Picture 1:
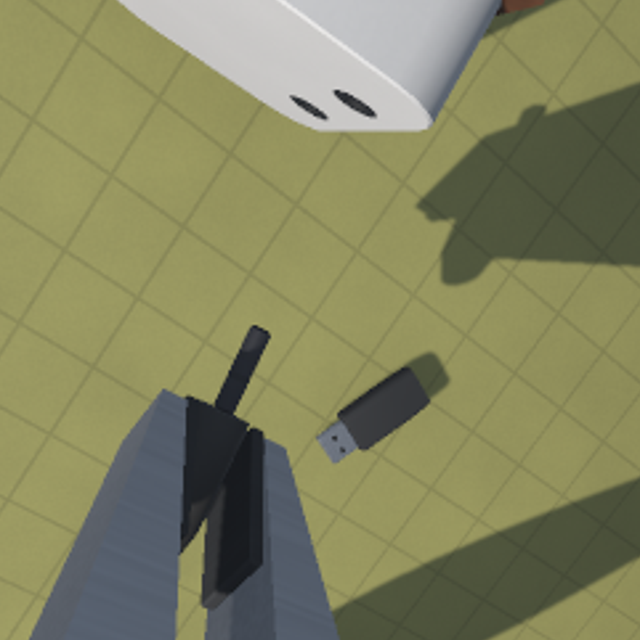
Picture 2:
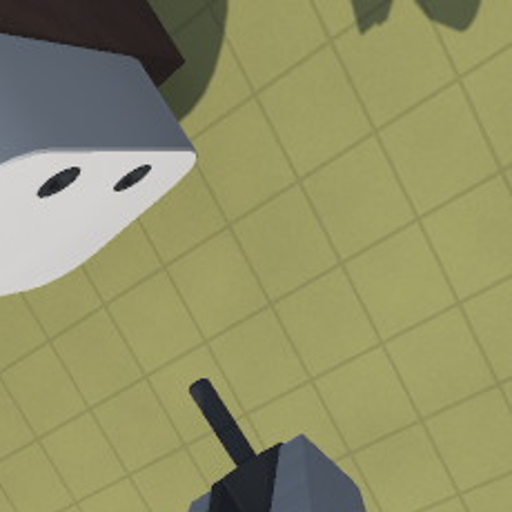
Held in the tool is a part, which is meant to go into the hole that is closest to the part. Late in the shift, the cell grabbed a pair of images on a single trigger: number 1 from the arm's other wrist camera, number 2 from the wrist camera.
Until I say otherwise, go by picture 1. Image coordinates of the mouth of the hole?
x=355, y=104

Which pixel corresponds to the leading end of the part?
x=261, y=328

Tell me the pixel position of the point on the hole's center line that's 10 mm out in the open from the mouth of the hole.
x=321, y=166

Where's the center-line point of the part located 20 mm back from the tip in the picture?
x=206, y=446

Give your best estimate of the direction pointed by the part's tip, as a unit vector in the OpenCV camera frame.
[0.43, -0.90, -0.11]

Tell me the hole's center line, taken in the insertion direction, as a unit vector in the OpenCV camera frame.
[0.49, -0.85, -0.19]

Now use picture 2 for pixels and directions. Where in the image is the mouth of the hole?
x=58, y=182

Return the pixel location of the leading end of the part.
x=196, y=382

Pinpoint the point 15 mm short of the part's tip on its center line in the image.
x=251, y=468

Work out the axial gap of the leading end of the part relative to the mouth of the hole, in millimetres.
35 mm

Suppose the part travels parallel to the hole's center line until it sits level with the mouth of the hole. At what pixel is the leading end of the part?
x=55, y=171

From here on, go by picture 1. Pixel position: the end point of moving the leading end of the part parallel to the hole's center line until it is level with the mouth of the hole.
x=380, y=114

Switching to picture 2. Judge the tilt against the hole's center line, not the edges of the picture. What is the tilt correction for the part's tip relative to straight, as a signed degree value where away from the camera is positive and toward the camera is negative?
-6.0°

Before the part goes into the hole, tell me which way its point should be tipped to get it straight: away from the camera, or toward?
Toward

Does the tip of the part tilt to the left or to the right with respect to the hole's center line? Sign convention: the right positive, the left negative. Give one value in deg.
1.2

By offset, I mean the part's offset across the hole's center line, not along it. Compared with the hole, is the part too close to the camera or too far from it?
Too close
